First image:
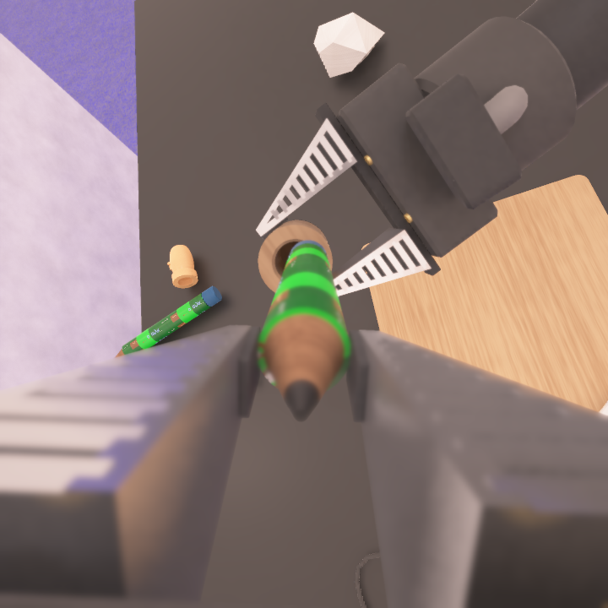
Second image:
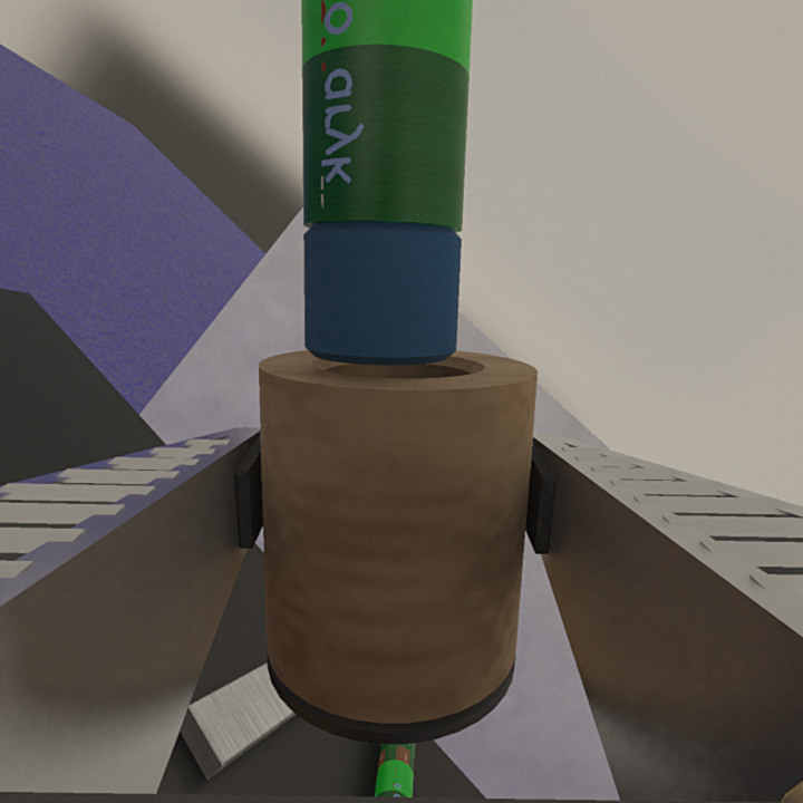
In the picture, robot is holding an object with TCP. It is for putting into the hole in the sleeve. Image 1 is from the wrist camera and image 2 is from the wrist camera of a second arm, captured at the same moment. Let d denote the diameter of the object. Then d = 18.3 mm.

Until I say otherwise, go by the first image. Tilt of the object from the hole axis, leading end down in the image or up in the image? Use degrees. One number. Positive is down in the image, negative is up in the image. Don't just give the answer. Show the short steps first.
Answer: Leading end at (308, 258)
50 mm back along its center line: (307, 279)
If it were straight, that would be at (307, 279)
The difference has a component of 0.2 px down in the image
At about 2.7 px/mm, that's 0.2 / 2.7 = 0.1 mm
Its tail end leans asin(0.1 / 50) = 0° that way
Answer: 0
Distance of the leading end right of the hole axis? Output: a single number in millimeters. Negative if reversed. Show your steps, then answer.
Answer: Leading end at (308, 258), hole at (295, 262)
Gap along the axis ≈ 1.9 mm
Pushed straight in, it lands at (308, 258)
Its miss has a component of 13.0 px right
Scale that way ≈ 2.06 px/mm
Offset = 13.0 / 2.06 = 6.3 mm
Answer: 6.3
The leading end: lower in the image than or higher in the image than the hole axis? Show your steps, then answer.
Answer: Leading end at (308, 258), hole at (295, 262)
Gap along the axis ≈ 1.9 mm
Pushed straight in, it lands at (308, 258)
Its miss has a component of 4.2 px up in the image
Scale that way ≈ 2.05 px/mm
Offset = 4.2 / 2.05 = 2.0 mm
Answer: Higher
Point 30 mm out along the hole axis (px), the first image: (292, 273)
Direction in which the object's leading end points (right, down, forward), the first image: [0.01, -0.25, 0.97]
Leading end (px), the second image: (381, 355)
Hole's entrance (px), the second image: (398, 363)
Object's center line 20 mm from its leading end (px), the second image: (384, 180)
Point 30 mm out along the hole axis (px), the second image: (404, 119)
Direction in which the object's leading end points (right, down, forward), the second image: [-0.03, 0.98, 0.21]
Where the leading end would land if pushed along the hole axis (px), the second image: (380, 370)
